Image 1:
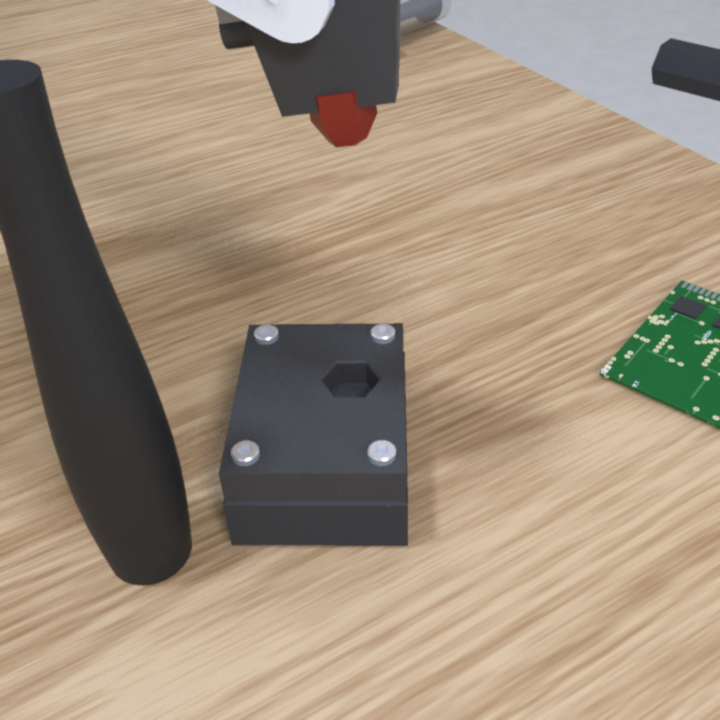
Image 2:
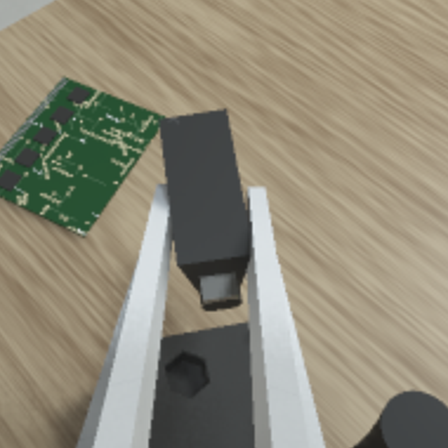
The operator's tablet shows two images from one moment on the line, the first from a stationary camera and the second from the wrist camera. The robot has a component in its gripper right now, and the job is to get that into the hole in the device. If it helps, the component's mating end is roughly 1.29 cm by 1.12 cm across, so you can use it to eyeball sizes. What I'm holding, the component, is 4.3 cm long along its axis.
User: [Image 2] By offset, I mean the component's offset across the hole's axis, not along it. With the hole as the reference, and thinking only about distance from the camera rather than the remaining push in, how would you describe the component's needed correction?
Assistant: Closer to the camera

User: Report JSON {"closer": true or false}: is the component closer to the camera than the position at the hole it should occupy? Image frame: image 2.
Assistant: {"closer": false}

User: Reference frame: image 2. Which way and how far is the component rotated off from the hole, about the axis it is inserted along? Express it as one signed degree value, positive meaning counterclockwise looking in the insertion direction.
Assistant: -4°

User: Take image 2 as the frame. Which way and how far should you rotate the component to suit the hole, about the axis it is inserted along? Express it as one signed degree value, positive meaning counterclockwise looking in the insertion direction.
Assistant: +4°

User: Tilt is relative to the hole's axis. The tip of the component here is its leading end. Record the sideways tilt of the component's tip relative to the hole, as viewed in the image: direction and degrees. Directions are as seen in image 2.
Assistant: Right, 4°

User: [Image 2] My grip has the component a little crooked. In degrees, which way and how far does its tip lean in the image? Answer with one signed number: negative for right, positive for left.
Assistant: -4°

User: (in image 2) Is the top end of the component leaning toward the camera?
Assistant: Yes

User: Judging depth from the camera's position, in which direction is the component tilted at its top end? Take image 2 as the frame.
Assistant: Toward the camera's position

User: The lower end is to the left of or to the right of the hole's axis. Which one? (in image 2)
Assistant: right

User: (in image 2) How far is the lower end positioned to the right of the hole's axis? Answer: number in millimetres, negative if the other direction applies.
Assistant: 7.3
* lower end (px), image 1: [347, 140]
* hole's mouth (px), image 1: [350, 378]
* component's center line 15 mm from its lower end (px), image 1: [334, 60]
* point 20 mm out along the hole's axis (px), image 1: [347, 316]
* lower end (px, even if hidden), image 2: [214, 258]
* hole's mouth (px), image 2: [186, 374]
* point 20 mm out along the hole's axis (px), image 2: [186, 350]
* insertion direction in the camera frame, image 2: [0.03, 0.63, 0.77]
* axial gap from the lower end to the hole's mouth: 69.2 mm
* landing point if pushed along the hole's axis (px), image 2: [209, 362]
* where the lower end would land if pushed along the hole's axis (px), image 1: [359, 400]

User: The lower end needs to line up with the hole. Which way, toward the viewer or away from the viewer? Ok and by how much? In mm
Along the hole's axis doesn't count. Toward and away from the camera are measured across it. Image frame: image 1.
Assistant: 8.1 mm away

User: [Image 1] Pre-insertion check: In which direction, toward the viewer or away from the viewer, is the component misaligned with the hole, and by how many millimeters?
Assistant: Toward the viewer, 8.1 mm
